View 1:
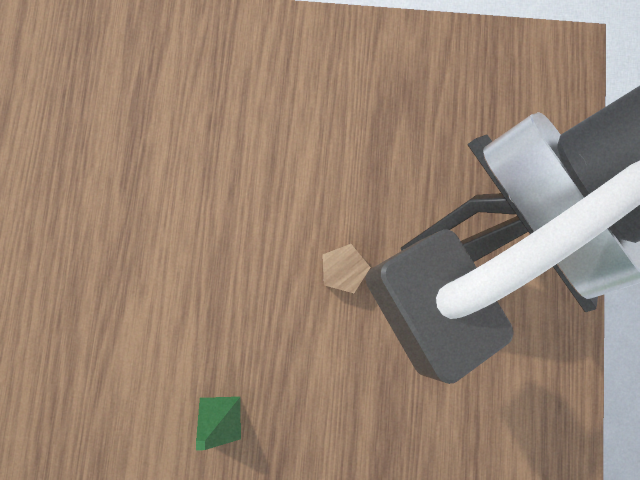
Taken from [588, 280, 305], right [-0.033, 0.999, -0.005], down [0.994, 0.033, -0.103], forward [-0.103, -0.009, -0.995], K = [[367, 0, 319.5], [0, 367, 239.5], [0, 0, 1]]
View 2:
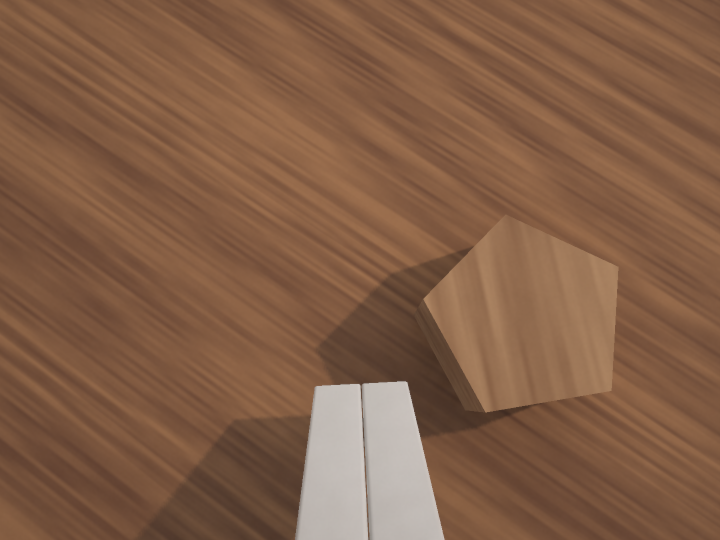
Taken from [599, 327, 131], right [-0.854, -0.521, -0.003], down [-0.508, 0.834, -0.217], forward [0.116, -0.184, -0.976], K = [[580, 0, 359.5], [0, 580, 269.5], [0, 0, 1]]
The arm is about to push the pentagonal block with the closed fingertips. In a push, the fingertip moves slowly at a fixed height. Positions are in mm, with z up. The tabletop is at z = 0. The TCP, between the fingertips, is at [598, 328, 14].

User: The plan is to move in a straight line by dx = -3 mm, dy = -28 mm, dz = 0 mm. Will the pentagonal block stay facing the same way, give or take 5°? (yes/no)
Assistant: no

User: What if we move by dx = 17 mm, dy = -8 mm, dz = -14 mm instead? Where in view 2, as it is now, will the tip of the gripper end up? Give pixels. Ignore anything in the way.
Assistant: [318, 334]
